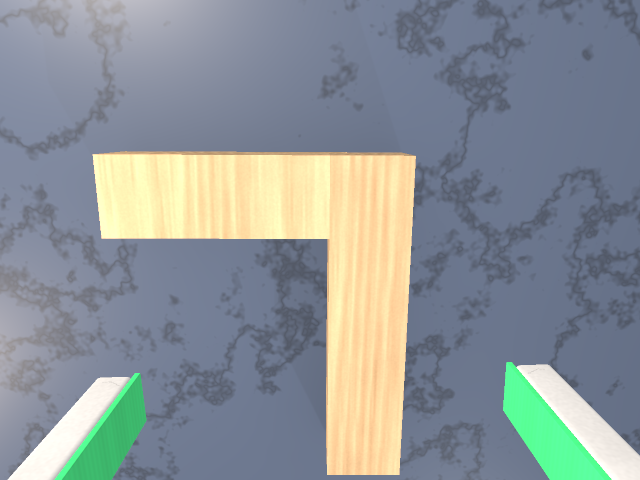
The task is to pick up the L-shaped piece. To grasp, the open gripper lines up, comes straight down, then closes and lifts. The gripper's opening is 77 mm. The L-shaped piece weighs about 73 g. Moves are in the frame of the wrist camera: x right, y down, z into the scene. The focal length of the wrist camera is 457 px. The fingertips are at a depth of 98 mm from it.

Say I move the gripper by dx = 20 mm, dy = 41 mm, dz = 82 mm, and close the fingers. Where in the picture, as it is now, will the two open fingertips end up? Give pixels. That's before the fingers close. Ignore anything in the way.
[275, 428] and [470, 422]

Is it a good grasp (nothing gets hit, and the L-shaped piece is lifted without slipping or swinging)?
Yes.
